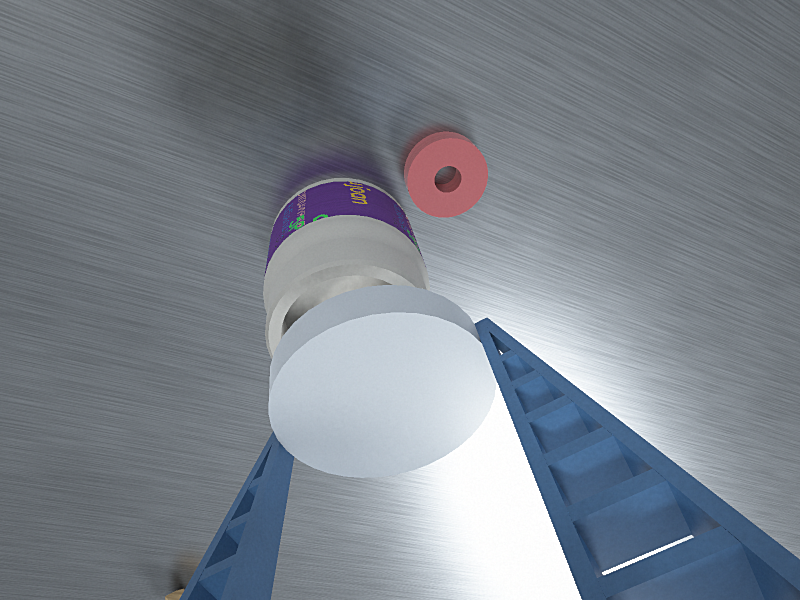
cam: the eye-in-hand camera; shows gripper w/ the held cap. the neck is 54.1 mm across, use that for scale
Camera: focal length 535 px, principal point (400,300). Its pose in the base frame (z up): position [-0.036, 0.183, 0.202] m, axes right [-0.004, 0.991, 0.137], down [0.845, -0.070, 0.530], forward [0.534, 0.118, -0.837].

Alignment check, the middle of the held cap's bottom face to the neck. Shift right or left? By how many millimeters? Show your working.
Leading end at (379,373), neck at (352,336)
Gap along the axis ≈ 25.6 mm
Pushed straight on, it lands at (371,320)
Its miss has a component of 20.4 px right
Scale that way ≈ 3.19 px/mm
Offset = 20.4 / 3.19 = 6.4 mm
=> Left, 6.4 mm
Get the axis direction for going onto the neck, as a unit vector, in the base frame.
[0.00, 0.00, -1.00]
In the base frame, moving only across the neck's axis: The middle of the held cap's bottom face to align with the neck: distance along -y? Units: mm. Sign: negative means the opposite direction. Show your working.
Move right ≈ -6.4 mm, along [-0.07, 1.00, 0.00]
Move to the far side ≈ 5.0 mm, along [1.00, 0.07, 0.00]
y: -6.4 × 1.0 + 5.0 × 0.07 = -6.1 mm
=> 6.1
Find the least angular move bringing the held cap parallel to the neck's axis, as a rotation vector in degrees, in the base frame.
[2, -3, 0]
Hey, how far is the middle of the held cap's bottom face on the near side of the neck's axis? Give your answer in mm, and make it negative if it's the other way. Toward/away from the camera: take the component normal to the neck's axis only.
5.0
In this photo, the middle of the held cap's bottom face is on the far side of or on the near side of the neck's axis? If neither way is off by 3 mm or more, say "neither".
Near side
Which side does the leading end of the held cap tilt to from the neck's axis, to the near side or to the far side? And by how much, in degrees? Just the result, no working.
Near side, 3°
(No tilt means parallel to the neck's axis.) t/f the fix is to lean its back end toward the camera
true
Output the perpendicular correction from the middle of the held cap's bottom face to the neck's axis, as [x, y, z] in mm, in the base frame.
[5.5, -6.0, 0.0]
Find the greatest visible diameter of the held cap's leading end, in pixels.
215 px
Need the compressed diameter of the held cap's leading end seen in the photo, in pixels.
158 px
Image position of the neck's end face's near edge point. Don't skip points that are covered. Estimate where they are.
(342,265)
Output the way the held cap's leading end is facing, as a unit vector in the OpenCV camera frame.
[-0.17, -0.57, 0.80]
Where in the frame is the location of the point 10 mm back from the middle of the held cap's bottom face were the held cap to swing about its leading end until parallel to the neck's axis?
(383,398)
